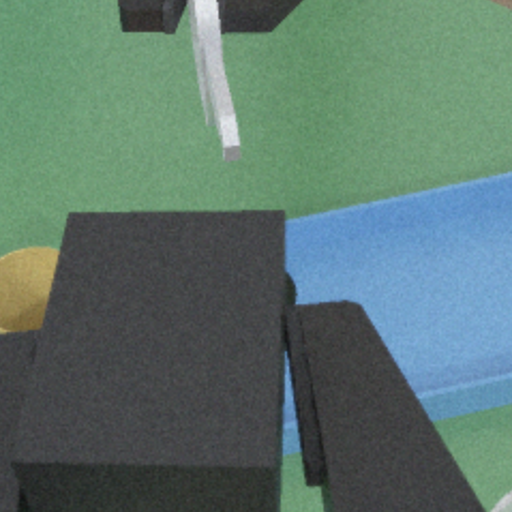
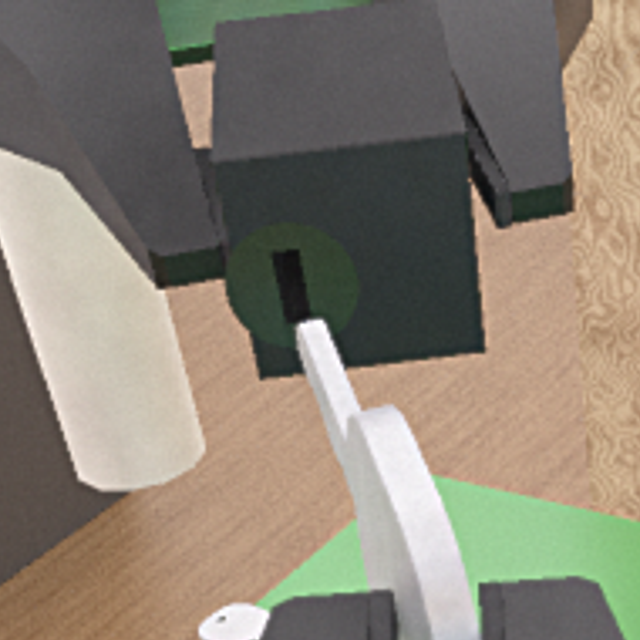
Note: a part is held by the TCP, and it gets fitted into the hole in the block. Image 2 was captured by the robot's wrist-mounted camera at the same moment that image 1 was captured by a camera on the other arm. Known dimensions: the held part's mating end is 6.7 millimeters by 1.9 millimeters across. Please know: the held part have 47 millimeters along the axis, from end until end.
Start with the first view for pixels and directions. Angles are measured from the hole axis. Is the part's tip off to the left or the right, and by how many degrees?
The right, 10°
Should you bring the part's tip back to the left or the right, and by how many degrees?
The left, 10°
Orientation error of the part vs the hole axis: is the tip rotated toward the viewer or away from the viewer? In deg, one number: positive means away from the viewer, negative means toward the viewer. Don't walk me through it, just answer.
-6
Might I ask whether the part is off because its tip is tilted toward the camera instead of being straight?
Yes
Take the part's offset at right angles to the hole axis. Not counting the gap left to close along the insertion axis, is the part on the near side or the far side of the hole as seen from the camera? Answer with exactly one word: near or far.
near
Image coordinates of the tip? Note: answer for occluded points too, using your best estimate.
(232, 153)
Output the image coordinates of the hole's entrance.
(242, 294)
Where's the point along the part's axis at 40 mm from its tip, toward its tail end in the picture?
(199, 7)
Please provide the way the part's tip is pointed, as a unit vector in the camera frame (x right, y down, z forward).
[0.10, 0.76, -0.64]
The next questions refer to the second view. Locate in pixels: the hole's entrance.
(292, 287)
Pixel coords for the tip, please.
(308, 336)
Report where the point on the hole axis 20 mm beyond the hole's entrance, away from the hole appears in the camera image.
(296, 402)
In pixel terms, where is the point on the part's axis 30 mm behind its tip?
(402, 570)
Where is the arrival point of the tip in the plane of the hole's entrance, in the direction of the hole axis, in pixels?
(302, 231)
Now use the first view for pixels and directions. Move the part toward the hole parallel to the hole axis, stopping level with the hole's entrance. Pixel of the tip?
(222, 260)
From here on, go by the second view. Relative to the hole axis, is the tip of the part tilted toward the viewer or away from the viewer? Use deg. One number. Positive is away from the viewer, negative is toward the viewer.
-4
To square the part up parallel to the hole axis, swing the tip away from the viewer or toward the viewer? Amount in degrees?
away, 4 degrees
